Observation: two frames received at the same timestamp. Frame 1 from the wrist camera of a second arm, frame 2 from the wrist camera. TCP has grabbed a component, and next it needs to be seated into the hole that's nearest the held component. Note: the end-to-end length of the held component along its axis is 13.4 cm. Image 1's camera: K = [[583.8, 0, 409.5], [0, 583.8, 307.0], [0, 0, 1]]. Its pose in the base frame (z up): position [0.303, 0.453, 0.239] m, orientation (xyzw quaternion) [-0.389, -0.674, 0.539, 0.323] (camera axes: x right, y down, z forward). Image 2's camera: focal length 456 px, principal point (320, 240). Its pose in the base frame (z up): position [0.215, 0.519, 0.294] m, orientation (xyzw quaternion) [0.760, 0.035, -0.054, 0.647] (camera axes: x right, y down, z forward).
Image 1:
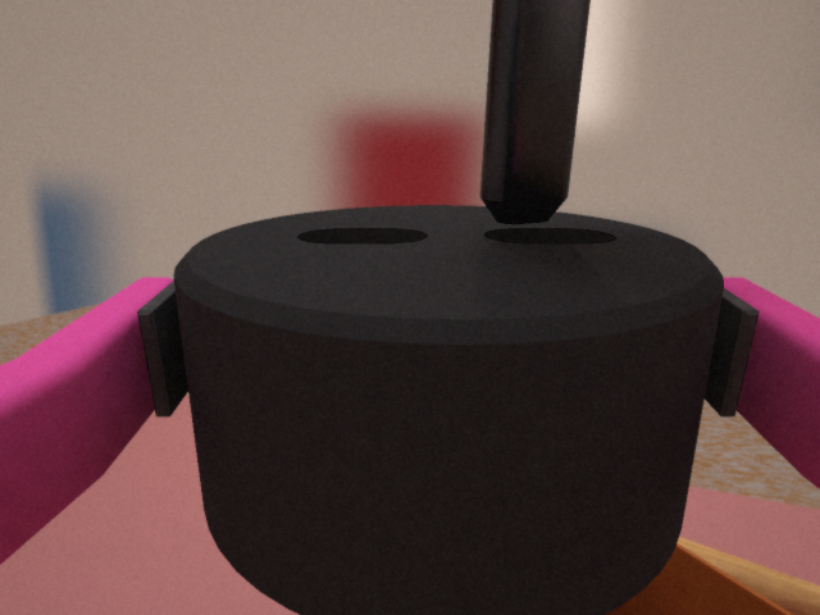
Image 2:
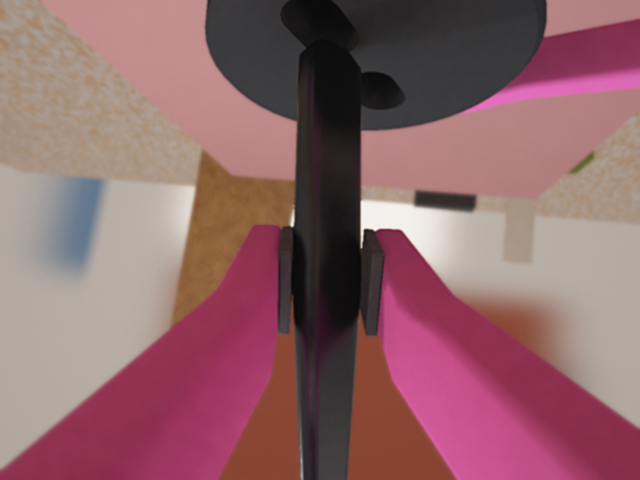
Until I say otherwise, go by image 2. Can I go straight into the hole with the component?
No. Tilt the component's back end 2.0 degrees farther from the camera, pivoting on its leading end. Roll it 26.3 degrees clockwise, as seen from its back end. Shift the component 2.4 mm left and 4.0 mm closer to the camera. Then slide it straight in.
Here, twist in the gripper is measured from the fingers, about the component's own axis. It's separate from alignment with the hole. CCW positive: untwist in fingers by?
+31.1°
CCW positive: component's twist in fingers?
-31.1°
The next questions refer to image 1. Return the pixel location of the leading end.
(522, 220)
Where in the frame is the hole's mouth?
(549, 235)
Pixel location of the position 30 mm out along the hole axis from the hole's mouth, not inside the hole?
(563, 41)
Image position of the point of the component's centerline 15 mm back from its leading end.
(530, 127)
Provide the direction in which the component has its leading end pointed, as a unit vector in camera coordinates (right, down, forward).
[-0.02, 0.94, 0.34]
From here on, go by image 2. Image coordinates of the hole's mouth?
(321, 28)
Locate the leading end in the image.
(330, 49)
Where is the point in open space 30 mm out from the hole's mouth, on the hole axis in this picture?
(316, 153)
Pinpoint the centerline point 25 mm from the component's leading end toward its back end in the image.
(329, 148)
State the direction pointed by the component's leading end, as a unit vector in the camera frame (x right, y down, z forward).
[0.02, -0.97, 0.23]
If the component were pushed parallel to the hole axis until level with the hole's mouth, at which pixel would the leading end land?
(331, 40)
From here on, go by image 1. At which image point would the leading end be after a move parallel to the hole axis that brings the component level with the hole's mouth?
(521, 235)
